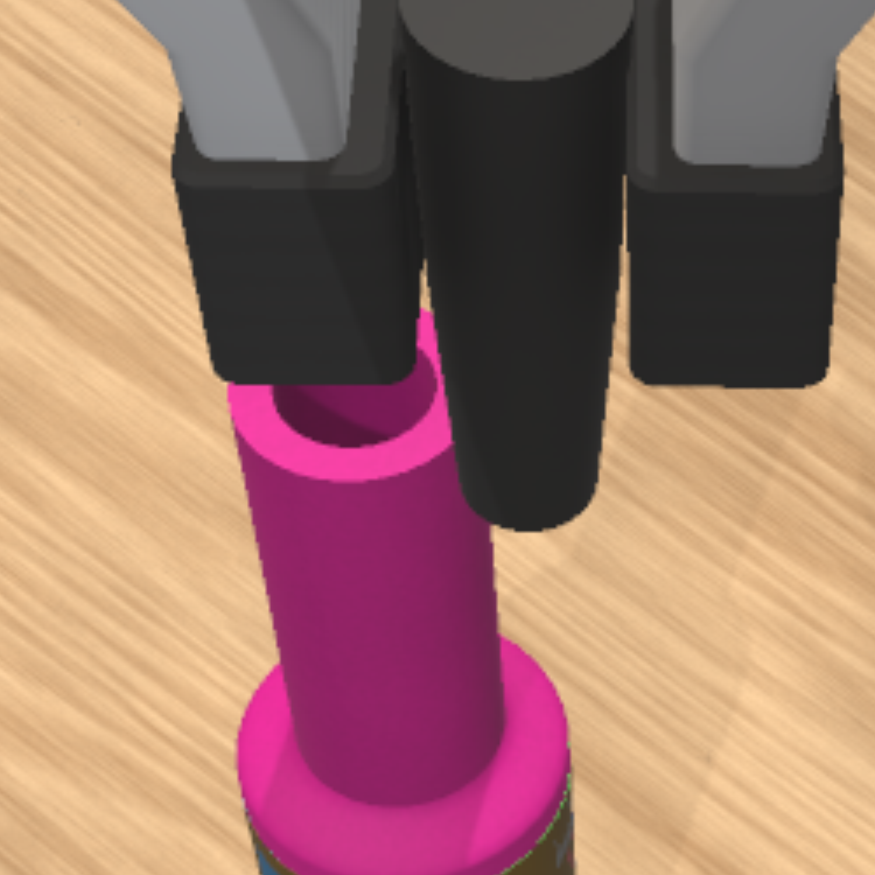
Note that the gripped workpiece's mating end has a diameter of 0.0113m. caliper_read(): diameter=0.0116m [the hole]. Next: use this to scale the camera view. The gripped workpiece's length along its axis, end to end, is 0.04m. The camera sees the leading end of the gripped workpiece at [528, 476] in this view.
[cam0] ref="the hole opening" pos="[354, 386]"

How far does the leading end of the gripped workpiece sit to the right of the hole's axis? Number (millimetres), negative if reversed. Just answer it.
11.0
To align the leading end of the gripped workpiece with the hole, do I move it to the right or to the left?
Left
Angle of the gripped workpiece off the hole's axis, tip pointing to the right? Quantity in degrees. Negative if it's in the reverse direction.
-1
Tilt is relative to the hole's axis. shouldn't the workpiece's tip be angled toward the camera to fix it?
yes
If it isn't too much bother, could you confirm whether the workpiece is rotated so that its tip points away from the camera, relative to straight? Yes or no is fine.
Yes
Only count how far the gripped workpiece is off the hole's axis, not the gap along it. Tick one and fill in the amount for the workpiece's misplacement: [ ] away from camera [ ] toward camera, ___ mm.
Toward camera, 16.0 mm
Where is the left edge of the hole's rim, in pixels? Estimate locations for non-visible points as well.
[271, 392]
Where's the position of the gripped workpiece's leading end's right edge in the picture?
[597, 471]
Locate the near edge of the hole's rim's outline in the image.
[359, 447]
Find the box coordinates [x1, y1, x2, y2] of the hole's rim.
[272, 327, 436, 447]
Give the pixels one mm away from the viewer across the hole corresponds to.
10.5
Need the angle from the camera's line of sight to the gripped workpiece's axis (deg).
38°
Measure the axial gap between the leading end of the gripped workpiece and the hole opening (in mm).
7.4 mm
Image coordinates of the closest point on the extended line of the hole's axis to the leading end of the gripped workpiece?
[344, 311]
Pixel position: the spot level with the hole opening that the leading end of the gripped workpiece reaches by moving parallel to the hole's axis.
[532, 548]
